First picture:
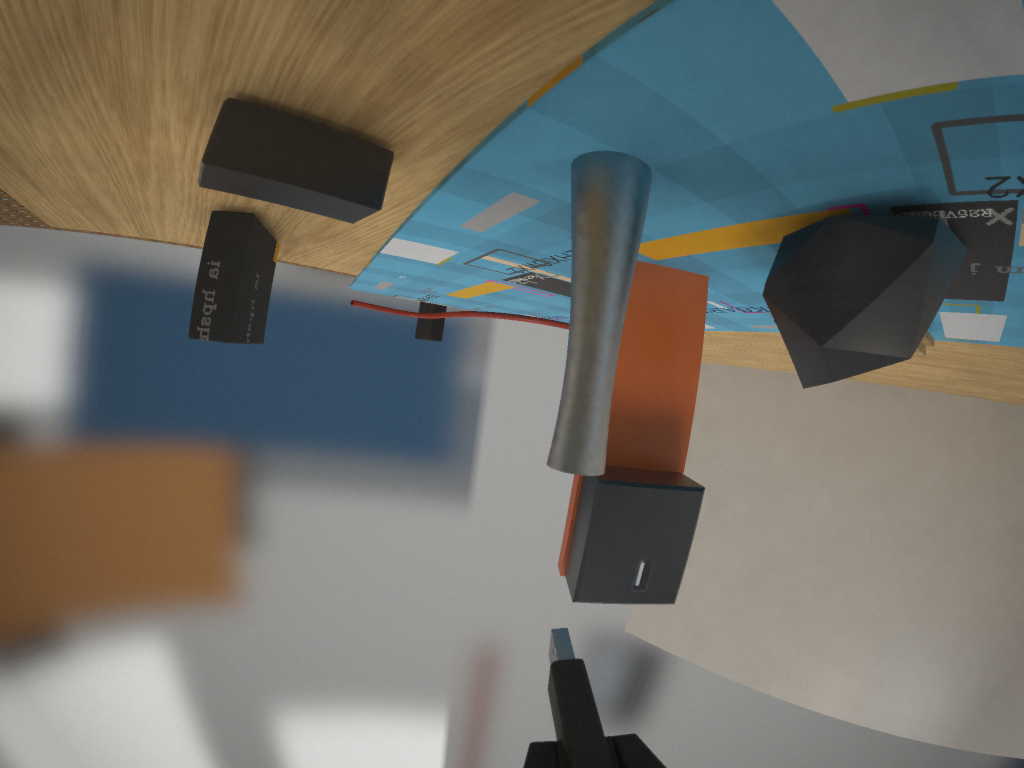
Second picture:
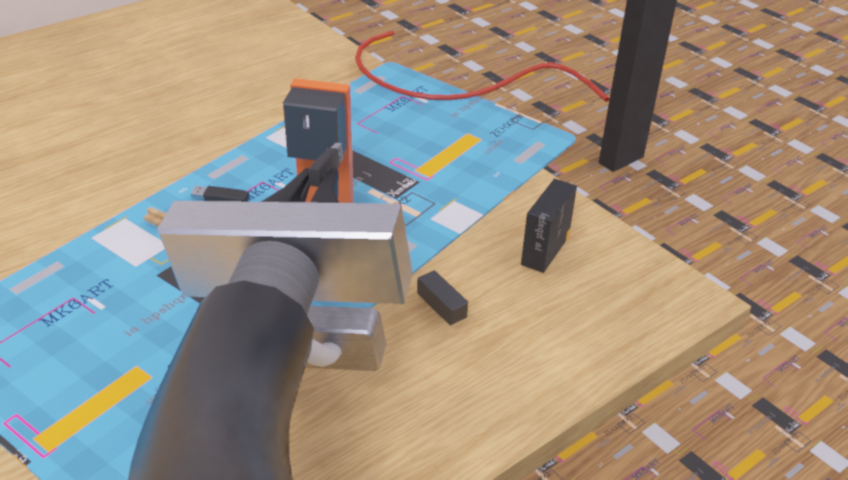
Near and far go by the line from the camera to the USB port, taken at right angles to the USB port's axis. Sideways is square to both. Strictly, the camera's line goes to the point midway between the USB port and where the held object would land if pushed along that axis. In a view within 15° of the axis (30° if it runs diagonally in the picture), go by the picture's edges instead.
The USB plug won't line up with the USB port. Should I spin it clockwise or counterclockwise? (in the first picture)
Spin it 8° clockwise.
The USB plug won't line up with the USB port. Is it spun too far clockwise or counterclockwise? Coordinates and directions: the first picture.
It's spun 8° too far counterclockwise.
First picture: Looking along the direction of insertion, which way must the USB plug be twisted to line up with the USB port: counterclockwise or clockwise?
clockwise
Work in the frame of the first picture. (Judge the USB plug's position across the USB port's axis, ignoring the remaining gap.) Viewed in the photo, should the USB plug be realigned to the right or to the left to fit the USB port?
Right
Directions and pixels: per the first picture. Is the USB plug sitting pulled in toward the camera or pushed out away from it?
Pulled in toward the camera, 14.9 mm.
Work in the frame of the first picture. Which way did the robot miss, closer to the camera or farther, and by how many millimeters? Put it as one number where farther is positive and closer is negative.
-14.9 mm
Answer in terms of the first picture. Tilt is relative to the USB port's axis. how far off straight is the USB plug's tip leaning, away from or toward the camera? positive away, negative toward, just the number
-12°
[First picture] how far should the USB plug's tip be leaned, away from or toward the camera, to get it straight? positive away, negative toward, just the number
+12°
